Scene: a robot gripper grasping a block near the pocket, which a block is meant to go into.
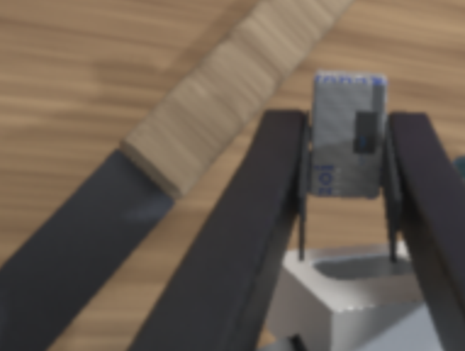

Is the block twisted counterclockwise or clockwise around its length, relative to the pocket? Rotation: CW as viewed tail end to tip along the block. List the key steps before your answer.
Across its tip, its midline runs from (311, 191) to (375, 194)
Matched to the pocket, that would run from (313, 195) to (372, 190)
So it's rolled about 22° clockwise
Answer: clockwise
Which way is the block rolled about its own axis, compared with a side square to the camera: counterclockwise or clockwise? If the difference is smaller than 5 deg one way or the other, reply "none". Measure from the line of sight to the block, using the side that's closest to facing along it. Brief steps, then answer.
Across its tip, its midline runs from (311, 191) to (375, 194)
Square to the camera, that would run from (311, 190) to (375, 194)
So it's rolled about 2° counterclockwise
Answer: none
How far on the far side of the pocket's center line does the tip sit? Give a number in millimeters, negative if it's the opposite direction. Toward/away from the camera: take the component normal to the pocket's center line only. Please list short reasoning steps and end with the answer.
Tip at (343, 192), pocket at (367, 265)
Gap along the axis ≈ 12.1 mm
Pushed straight in, it lands at (341, 247)
Its miss has a component of 16.4 px farther from the camera
Scale that way ≈ 1.39 px/mm
Offset = 16.4 / 1.39 = 11.8 mm
Answer: 11.8
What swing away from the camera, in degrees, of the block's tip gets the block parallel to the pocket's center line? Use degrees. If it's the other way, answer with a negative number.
-9
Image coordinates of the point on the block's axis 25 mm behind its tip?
(349, 82)
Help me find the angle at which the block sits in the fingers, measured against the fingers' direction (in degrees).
101 deg
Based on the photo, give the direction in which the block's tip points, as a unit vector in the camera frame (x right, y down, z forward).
[-0.05, 0.99, 0.14]
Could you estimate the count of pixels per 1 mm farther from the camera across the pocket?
1.5
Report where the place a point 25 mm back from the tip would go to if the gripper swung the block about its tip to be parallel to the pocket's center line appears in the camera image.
(347, 79)
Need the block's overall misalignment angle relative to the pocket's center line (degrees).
9 deg
